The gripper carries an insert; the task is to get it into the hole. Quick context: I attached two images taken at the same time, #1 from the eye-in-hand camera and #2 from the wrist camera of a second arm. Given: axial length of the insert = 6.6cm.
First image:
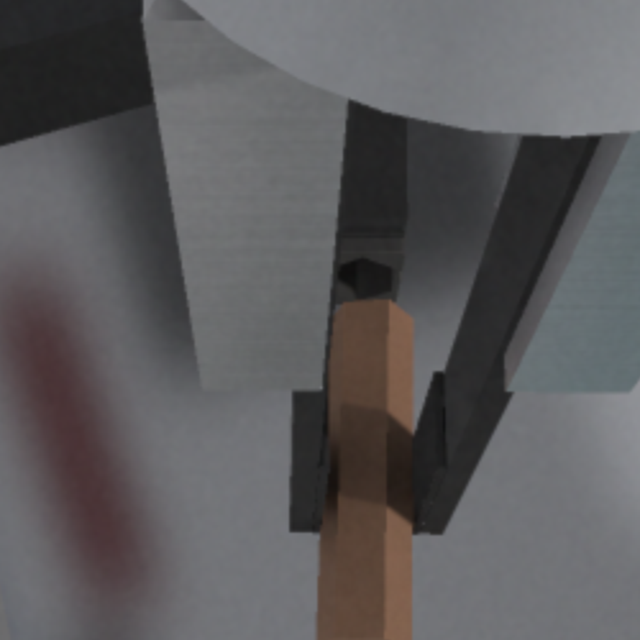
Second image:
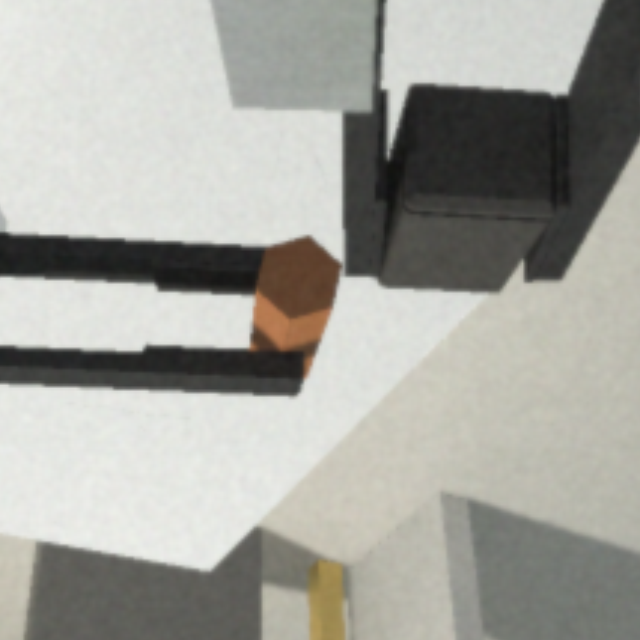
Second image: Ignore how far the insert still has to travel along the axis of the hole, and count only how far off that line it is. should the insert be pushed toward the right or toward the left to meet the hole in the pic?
toward the right

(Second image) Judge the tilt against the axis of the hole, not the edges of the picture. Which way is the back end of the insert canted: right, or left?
It's canted left.

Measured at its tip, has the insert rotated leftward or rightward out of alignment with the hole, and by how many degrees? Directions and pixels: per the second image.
Rightward, 2°
